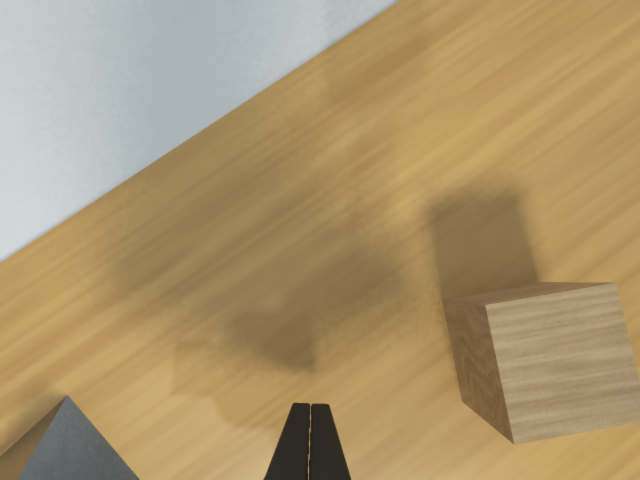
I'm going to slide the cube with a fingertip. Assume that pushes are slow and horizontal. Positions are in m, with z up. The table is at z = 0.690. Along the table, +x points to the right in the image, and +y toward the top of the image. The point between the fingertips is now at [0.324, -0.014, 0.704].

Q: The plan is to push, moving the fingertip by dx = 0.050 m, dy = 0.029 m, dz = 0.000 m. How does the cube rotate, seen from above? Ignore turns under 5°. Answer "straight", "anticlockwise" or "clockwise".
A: clockwise

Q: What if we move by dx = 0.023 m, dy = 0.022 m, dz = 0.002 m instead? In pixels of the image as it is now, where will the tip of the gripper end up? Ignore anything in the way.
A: [387, 337]

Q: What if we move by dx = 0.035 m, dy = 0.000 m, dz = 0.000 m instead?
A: [426, 412]
